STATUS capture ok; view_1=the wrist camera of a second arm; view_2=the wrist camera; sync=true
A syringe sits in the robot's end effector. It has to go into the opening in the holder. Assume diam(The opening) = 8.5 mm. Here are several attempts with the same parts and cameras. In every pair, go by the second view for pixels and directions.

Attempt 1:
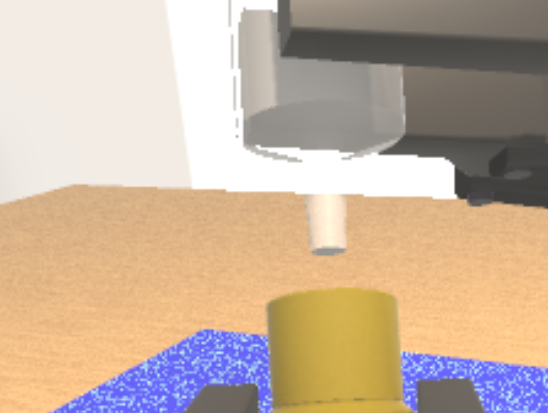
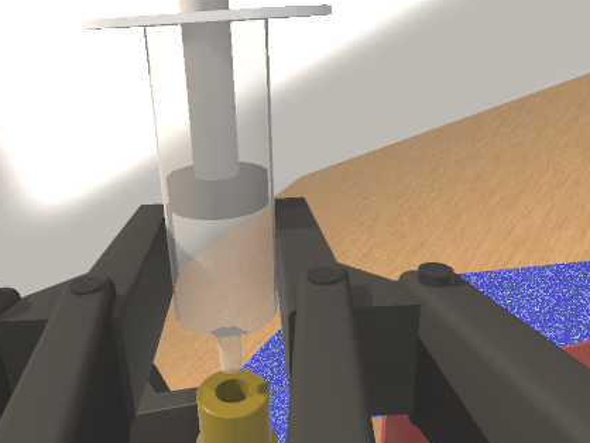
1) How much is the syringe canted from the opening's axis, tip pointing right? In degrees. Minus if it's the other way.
0
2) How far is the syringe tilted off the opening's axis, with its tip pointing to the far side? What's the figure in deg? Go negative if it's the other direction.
0

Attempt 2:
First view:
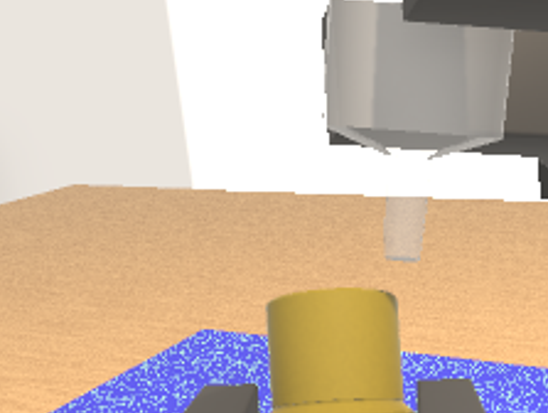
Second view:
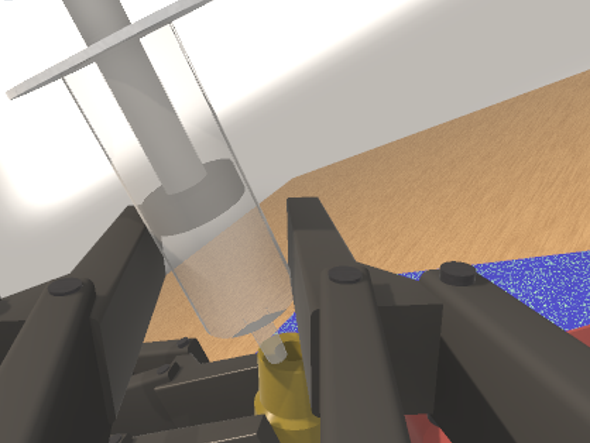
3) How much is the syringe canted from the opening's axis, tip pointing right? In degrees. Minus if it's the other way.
21
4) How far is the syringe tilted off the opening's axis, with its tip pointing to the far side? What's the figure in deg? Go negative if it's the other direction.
3

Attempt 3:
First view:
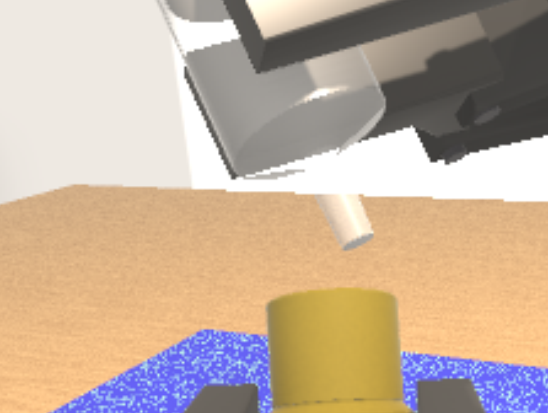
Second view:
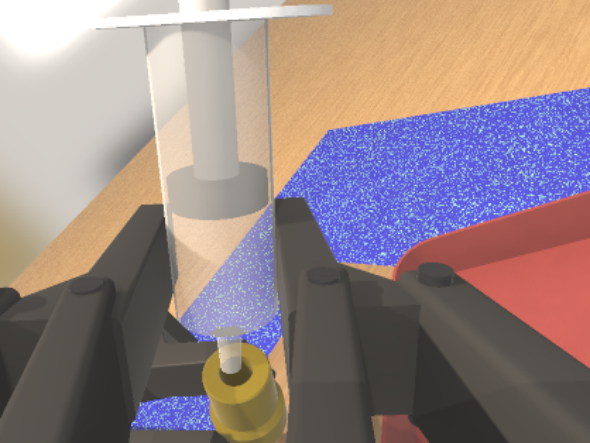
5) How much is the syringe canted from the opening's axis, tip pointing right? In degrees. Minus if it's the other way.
-11
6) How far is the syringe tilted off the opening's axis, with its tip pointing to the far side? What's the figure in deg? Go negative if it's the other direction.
-17

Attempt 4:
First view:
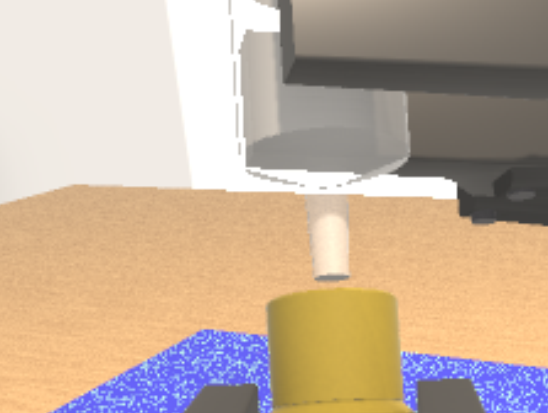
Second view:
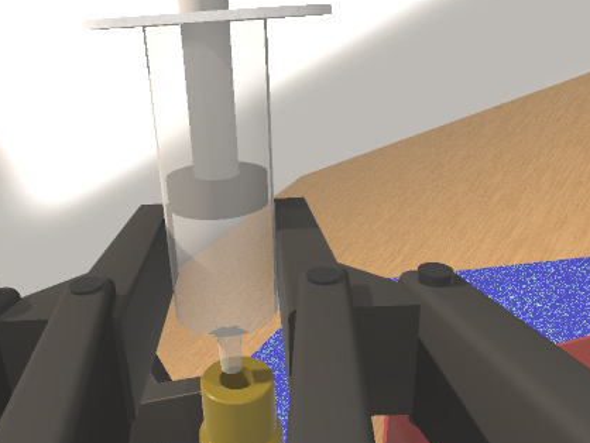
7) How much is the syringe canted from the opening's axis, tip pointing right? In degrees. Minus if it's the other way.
0
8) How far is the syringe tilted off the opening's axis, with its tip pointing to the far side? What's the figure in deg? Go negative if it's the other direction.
0

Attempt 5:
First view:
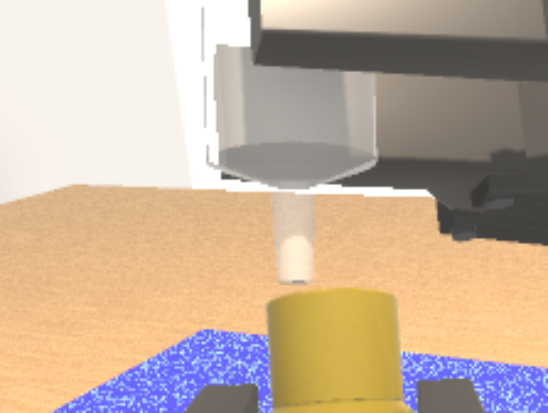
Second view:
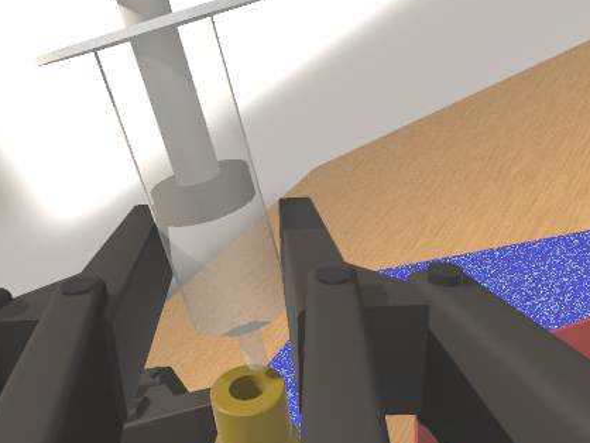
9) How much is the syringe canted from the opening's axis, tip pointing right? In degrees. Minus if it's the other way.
7
